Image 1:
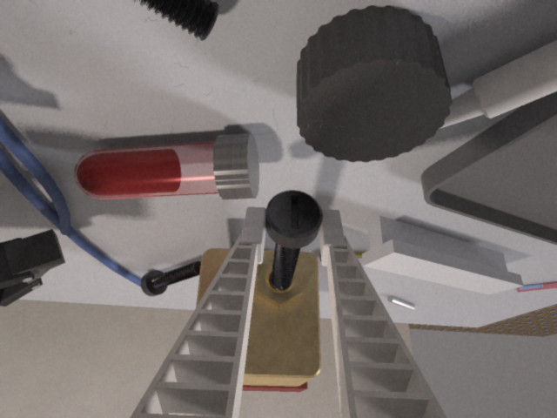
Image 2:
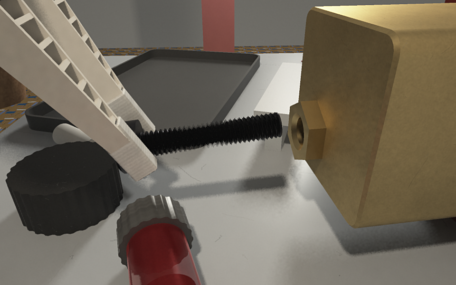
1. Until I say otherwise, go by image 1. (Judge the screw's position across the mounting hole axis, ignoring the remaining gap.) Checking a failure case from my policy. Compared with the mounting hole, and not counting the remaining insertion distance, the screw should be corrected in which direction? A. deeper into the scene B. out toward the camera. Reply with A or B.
A
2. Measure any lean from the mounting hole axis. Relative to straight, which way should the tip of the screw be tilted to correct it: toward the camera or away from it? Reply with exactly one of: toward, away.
away
